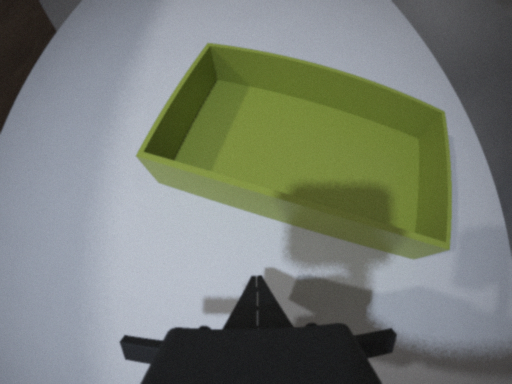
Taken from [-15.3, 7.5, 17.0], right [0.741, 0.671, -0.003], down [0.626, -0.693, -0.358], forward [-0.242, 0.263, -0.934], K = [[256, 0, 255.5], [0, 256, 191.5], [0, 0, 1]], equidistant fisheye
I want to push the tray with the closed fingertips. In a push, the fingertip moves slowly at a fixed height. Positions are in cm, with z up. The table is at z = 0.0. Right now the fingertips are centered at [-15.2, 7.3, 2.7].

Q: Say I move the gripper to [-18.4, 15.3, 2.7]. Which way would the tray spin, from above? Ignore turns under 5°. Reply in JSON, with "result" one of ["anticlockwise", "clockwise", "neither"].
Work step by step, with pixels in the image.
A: The push goes from [256, 289] to [303, 157].
In the image, it goes mostly up.
The center of mass is at [310, 145]. Projected to the push's height, it's at [313, 136].
The push's line passes through the center of mass.
Pushing up, through the center of mass, slides it with almost no turn.
Answer: {"result": "neither"}

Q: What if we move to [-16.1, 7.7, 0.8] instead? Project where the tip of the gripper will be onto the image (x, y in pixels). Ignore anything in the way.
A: [249, 273]

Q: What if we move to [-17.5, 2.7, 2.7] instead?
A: [170, 316]
